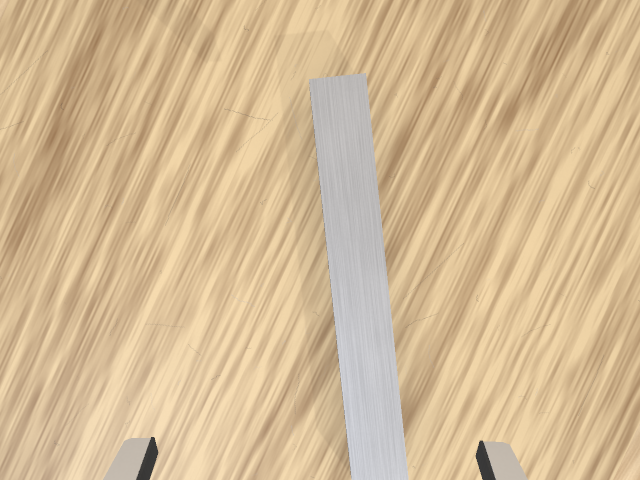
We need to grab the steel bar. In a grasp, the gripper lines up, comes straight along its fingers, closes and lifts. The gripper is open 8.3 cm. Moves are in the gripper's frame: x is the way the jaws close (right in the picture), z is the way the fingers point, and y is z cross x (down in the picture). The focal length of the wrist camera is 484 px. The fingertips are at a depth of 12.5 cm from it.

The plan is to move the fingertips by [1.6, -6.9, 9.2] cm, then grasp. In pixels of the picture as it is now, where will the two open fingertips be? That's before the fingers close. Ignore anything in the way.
[247, 87] and [485, 90]

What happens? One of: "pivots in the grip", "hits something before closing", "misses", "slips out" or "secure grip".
misses
